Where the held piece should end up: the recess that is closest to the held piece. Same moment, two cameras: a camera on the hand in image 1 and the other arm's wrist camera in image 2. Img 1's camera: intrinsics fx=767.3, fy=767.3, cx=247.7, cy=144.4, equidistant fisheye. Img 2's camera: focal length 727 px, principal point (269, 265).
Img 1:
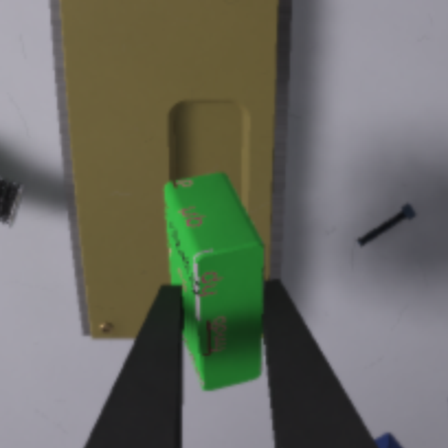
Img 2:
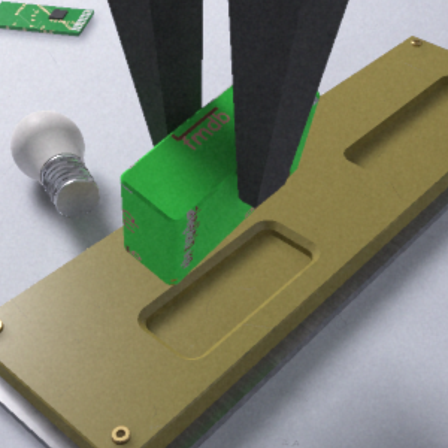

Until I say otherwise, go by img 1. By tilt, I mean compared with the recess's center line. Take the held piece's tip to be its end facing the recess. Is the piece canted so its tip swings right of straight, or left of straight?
Left

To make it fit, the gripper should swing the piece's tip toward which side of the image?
Right

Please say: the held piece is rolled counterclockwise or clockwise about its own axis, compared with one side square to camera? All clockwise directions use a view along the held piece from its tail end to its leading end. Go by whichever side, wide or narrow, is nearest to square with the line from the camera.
Clockwise

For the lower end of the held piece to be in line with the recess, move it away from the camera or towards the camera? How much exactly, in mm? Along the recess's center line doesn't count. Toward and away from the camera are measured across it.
3.1 mm towards

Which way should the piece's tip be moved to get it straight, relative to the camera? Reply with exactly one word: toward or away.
away

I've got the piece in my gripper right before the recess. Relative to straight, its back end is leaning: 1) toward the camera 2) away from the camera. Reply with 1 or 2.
2

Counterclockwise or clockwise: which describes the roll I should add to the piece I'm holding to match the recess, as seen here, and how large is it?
Clockwise, 2°.
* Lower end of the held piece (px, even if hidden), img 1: (198, 249)
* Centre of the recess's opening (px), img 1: (209, 187)
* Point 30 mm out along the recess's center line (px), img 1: (210, 244)
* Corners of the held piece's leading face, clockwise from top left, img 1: (165, 182), (224, 171), (227, 304), (176, 316)
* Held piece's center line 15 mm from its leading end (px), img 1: (215, 288)
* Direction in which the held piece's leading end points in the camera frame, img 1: [-0.32, -0.53, 0.78]
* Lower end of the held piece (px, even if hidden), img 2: (215, 204)
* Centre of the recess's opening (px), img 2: (233, 283)
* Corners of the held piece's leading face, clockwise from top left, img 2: (123, 246), (253, 133), (297, 166), (171, 286)
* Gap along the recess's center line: 27.3 mm
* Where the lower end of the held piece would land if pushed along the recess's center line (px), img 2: (217, 284)
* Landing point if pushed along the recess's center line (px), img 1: (199, 197)
